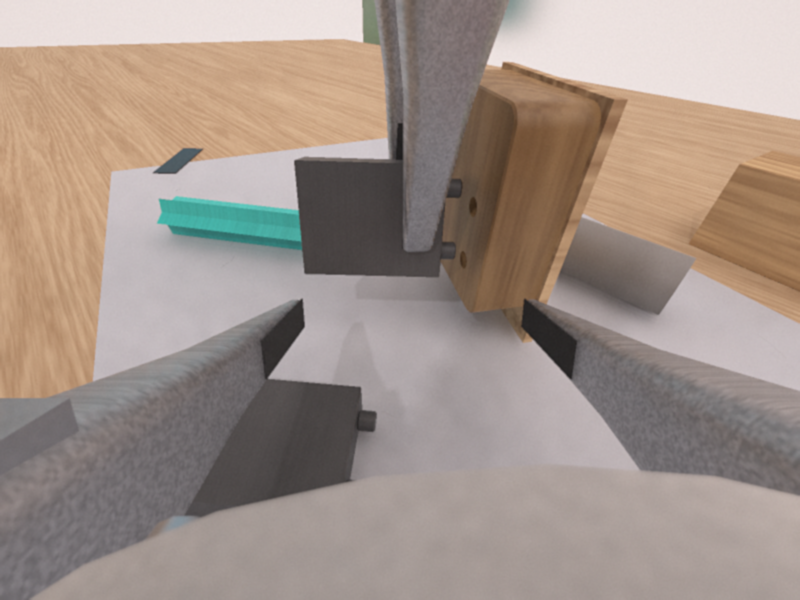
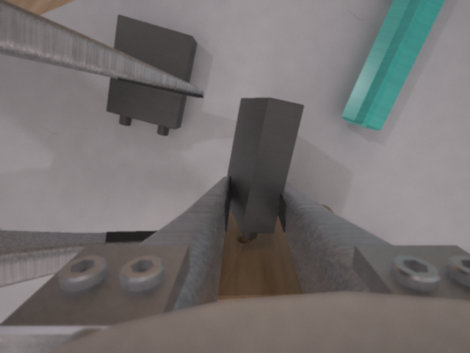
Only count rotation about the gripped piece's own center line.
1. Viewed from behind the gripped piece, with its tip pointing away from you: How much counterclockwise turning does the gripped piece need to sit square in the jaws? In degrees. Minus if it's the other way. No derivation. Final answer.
-14
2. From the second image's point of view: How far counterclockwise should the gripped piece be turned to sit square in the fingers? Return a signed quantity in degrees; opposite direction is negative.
-14
